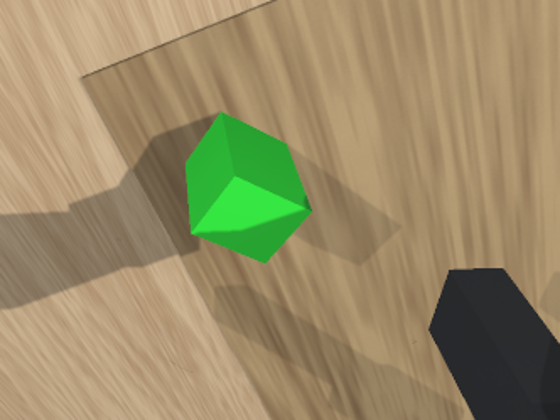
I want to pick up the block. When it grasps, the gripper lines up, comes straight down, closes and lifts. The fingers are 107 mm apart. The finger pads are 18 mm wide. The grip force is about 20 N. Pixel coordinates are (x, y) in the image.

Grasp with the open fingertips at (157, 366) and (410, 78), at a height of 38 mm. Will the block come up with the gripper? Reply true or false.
false
